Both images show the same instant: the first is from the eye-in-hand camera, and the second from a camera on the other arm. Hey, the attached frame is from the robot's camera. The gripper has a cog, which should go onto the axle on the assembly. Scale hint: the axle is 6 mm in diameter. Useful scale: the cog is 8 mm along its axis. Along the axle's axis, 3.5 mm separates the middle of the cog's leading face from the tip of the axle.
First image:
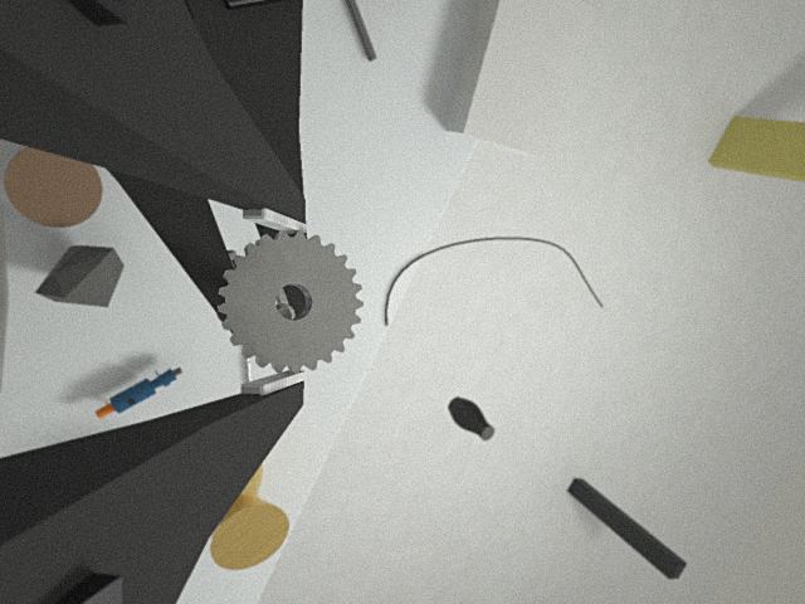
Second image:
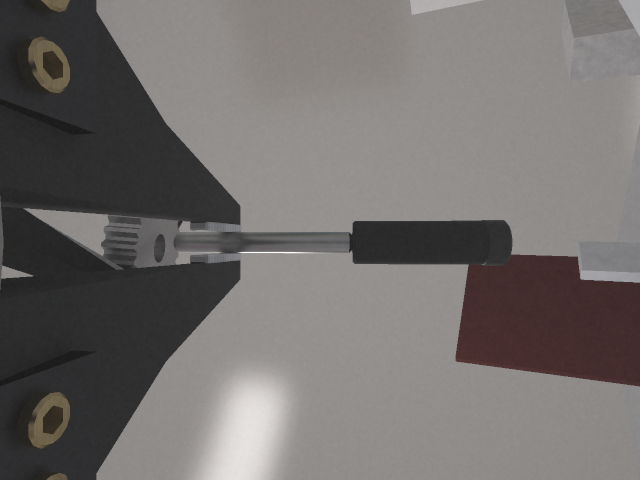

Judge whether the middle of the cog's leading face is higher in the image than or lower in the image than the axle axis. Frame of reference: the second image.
lower
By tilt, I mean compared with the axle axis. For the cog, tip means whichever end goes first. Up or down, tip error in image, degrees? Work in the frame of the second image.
Down 4.5°
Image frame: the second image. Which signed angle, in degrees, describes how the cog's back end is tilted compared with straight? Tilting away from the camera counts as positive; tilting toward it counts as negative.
-1.9°
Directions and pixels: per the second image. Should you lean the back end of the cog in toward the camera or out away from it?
away
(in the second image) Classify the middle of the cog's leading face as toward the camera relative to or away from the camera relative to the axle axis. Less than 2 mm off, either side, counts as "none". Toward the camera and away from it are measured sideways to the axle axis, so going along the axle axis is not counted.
toward
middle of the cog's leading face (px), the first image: (288, 302)
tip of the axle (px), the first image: (283, 315)
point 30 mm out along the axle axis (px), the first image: (318, 319)
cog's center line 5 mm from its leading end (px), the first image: (291, 302)
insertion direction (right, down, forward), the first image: [-0.41, -0.01, 0.91]
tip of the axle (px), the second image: (176, 242)
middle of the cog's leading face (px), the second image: (159, 248)
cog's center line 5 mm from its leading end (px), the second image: (142, 246)
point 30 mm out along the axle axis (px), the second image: (74, 242)
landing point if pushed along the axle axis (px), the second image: (172, 248)
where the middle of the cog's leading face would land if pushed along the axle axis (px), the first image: (285, 301)
